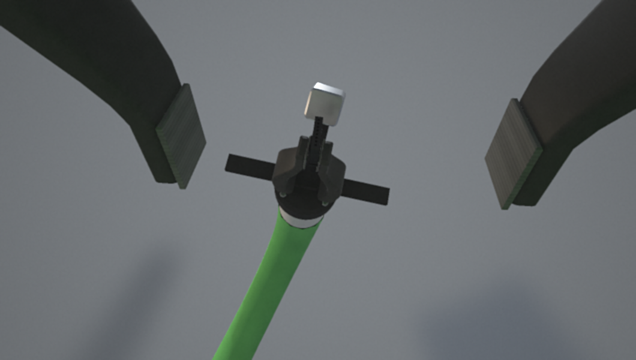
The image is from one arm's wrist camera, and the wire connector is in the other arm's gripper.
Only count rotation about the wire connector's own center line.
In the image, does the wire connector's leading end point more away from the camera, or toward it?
Toward
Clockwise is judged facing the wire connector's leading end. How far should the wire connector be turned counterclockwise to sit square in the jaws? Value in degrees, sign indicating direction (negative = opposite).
-4
